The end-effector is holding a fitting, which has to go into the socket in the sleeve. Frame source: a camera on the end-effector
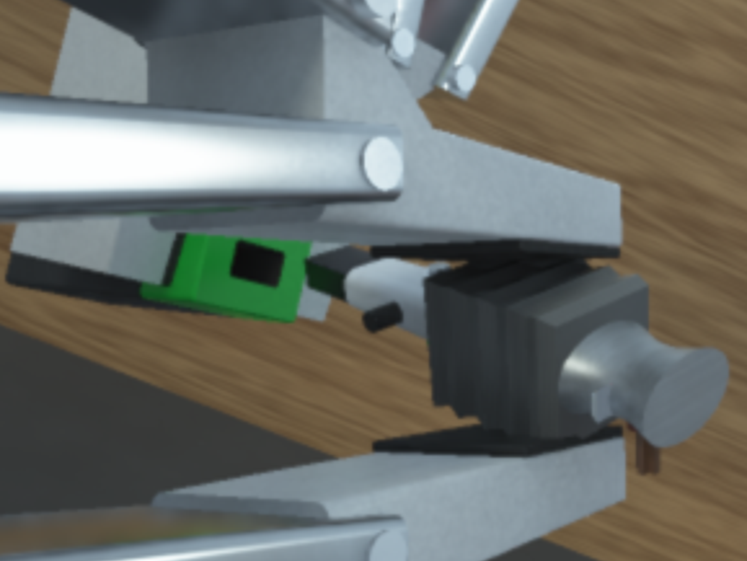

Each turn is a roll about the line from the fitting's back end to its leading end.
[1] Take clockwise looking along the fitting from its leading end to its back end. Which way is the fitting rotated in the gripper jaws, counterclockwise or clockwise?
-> Clockwise

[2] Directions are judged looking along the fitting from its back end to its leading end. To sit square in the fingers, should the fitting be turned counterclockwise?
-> No

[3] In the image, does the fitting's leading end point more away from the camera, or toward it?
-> Away

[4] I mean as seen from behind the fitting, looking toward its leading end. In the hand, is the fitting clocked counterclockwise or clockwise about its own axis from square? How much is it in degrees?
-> 18 degrees counterclockwise

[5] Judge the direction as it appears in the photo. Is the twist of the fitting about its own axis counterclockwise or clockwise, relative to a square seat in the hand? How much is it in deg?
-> 18 degrees counterclockwise
